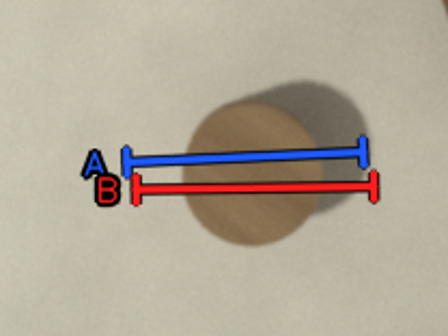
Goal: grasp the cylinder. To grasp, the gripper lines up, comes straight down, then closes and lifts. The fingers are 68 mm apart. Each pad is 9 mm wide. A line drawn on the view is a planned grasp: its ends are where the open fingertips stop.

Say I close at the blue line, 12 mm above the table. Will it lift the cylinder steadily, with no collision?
Yes.
